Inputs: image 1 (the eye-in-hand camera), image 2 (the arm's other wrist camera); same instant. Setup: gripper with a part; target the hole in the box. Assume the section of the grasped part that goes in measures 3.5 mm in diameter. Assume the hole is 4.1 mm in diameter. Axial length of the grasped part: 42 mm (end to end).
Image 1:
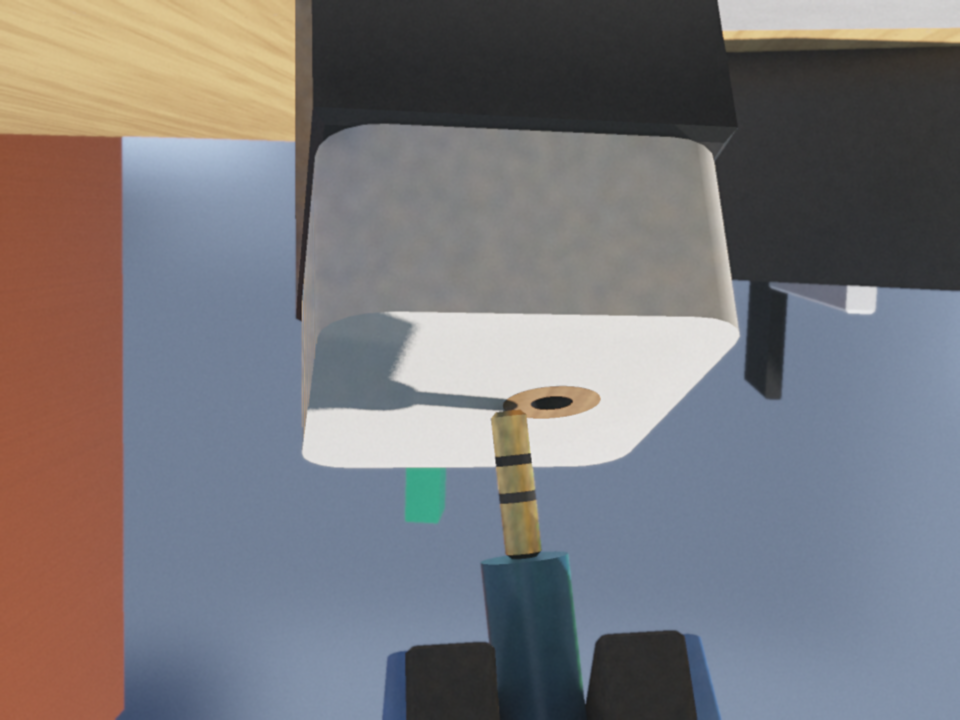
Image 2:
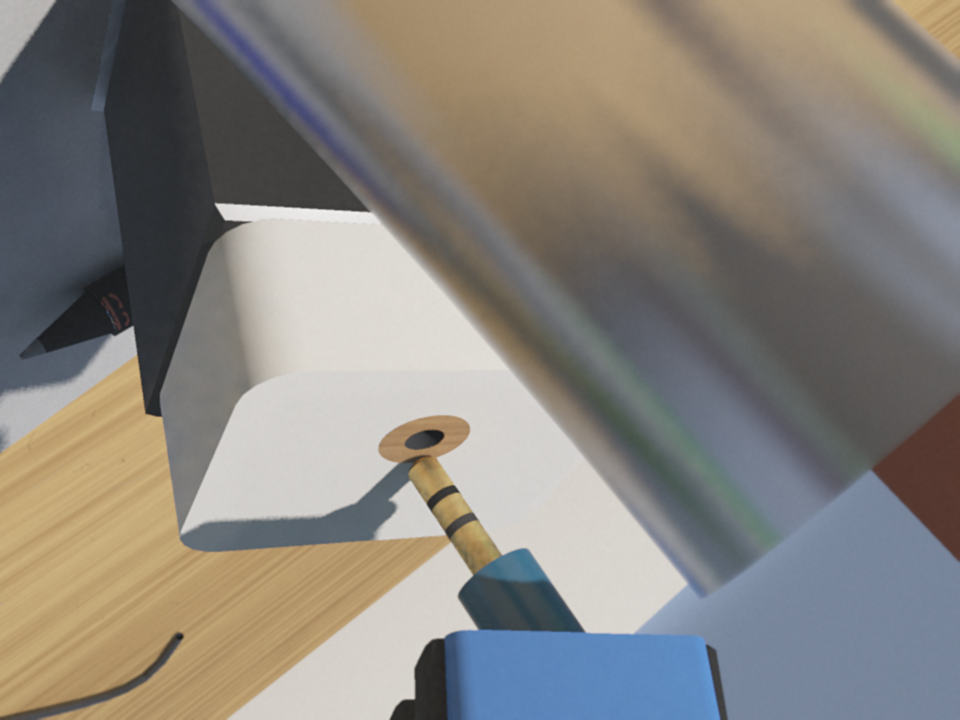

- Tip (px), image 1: (508, 410)
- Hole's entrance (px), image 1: (551, 402)
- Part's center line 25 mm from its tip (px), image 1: (537, 674)
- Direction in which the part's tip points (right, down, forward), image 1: [-0.11, -0.99, 0.07]
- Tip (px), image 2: (420, 464)
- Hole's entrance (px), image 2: (424, 439)
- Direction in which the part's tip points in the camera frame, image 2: [-0.54, -0.73, 0.42]
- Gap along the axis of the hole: 0.5 mm
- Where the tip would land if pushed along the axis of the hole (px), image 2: (418, 459)
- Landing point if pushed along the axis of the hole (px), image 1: (507, 405)
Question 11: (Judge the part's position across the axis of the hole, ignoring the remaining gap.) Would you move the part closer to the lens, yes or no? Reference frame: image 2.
Yes
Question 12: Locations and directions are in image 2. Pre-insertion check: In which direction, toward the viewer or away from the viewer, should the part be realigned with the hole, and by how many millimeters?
Toward the viewer, 4.1 mm
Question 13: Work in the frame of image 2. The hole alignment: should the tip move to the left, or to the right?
Right
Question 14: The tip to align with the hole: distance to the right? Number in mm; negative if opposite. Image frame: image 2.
1.1
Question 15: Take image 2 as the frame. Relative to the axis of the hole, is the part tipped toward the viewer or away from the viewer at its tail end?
Away
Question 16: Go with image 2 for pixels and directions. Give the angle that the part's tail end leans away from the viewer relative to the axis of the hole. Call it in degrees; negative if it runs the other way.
2.3
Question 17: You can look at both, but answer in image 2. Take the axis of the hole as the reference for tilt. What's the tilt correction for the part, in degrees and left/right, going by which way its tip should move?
17.5° right
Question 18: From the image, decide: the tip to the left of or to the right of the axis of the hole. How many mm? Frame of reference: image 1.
Left, 4.2 mm
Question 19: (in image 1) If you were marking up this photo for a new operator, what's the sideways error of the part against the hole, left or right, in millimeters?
Left, 4.2 mm
